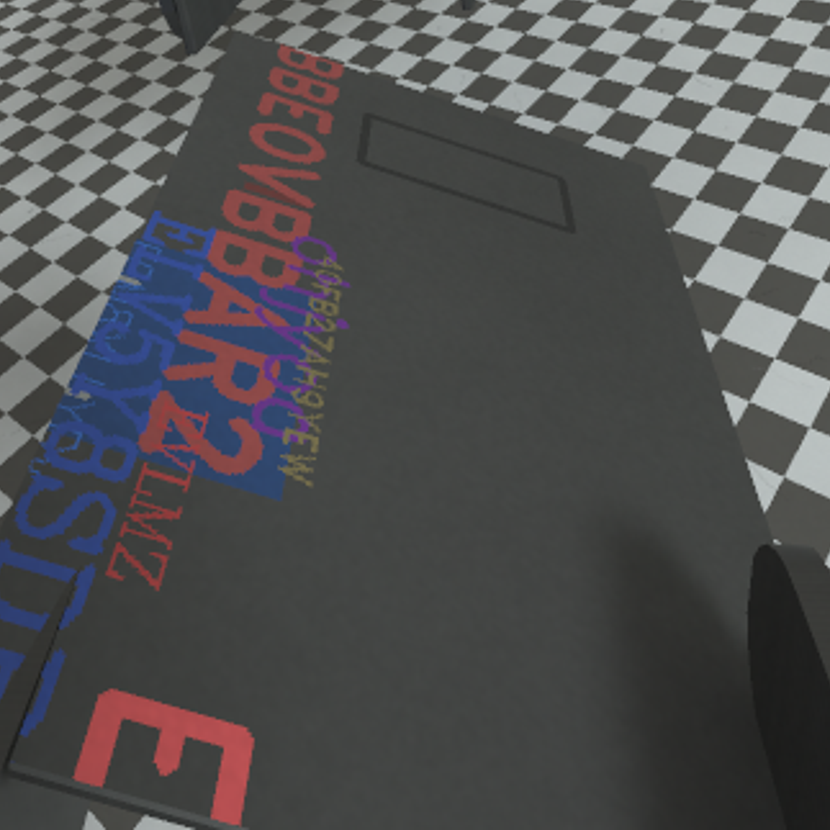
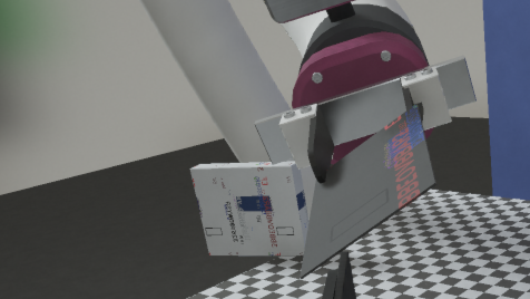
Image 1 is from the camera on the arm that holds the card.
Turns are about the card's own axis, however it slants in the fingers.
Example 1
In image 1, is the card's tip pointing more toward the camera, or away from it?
away
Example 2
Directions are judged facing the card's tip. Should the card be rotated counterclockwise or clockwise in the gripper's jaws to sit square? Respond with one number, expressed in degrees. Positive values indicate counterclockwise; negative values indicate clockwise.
-19
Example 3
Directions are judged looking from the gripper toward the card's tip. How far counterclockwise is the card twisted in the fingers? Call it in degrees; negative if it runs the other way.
-19
